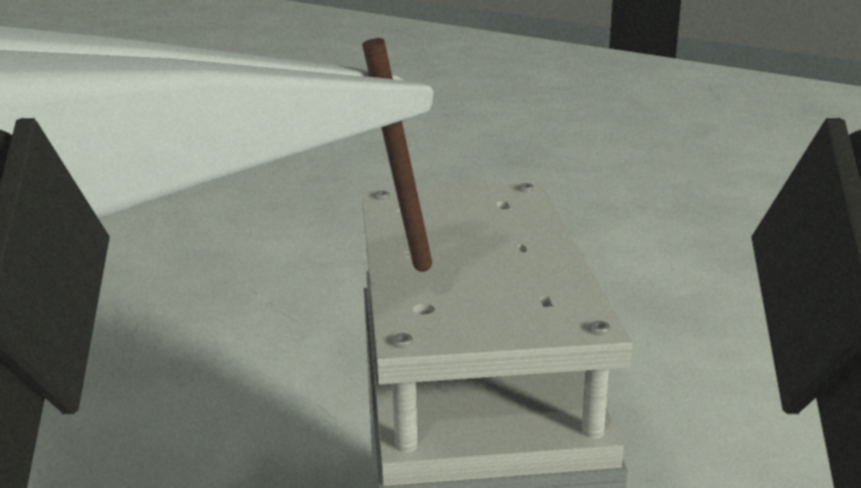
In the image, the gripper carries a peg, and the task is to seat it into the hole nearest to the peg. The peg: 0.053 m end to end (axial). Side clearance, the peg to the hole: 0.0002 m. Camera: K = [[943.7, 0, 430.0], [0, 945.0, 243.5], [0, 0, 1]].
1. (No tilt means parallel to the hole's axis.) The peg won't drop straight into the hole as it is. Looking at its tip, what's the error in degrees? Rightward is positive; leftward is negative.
+10°
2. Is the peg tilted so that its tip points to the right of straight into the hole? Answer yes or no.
yes
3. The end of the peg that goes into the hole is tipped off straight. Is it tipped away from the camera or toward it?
away
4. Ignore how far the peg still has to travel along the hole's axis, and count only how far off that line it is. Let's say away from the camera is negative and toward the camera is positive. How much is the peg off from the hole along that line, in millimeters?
-0.7 mm
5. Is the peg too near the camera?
No
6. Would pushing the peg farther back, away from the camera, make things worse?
Yes
